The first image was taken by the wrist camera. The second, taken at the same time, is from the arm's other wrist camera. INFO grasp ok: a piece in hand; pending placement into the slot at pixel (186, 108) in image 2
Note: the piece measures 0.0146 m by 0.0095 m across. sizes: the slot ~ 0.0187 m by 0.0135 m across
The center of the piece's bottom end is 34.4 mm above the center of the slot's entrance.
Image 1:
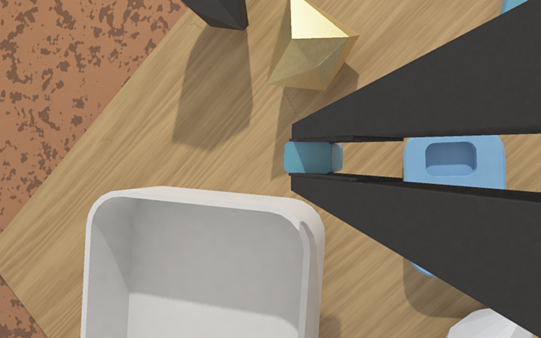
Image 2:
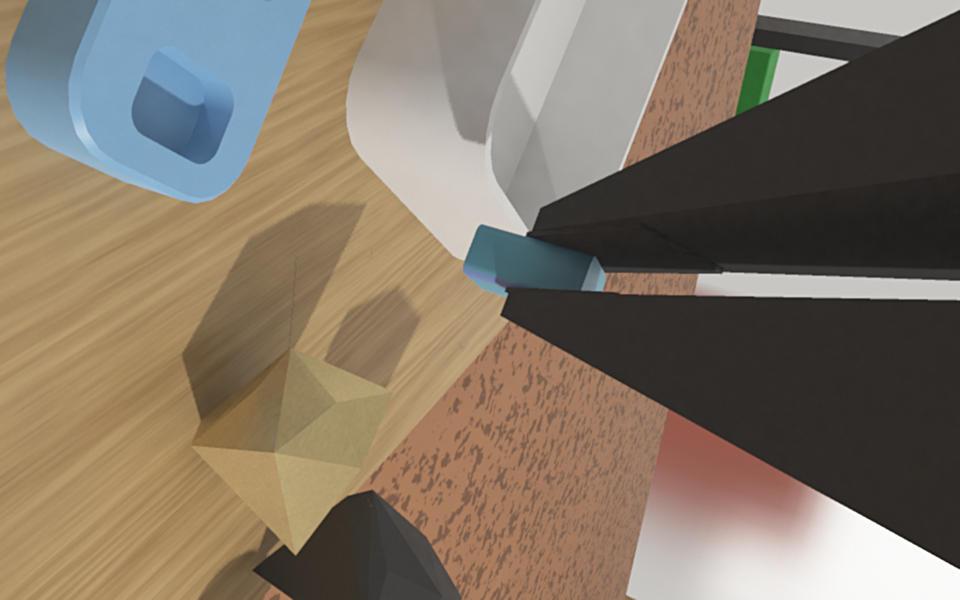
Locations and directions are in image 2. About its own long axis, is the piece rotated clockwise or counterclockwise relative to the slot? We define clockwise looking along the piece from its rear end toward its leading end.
Clockwise

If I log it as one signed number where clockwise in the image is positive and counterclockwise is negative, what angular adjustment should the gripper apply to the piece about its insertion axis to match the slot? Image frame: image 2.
-3°

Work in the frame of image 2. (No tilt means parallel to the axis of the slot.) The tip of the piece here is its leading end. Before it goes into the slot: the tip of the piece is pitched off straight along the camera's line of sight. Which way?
Toward the lens

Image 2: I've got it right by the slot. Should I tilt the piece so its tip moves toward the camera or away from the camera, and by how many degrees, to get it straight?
Tip away from the camera, 2°

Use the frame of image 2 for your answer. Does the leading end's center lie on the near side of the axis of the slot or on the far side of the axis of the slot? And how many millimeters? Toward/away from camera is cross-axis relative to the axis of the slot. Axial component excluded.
44 mm to the far side

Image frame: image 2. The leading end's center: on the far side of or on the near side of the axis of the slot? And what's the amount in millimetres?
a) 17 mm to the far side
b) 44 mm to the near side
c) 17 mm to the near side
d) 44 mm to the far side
d

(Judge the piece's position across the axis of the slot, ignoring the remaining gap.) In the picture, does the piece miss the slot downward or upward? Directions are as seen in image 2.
It misses downward in the picture.

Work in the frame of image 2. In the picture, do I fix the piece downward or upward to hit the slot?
Fix it upward in the picture.
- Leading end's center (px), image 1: [321, 157]
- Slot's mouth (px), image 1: [450, 159]
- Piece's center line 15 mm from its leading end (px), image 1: [312, 157]
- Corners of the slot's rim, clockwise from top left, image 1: [424, 143], [476, 140], [477, 176], [426, 177]
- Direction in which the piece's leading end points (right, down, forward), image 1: [0.31, -0.02, 0.95]
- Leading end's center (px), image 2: [482, 257]
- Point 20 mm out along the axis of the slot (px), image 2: [291, 135]
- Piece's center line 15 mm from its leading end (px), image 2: [557, 280]
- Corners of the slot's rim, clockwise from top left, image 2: [159, 36], [240, 93], [209, 171], [123, 124]
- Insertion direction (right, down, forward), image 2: [-0.88, -0.29, 0.39]
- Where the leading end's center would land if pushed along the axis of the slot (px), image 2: [330, 212]
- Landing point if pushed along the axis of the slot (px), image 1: [335, 157]

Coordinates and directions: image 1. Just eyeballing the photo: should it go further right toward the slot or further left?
It should go further right.

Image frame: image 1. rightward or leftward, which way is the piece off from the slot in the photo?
leftward
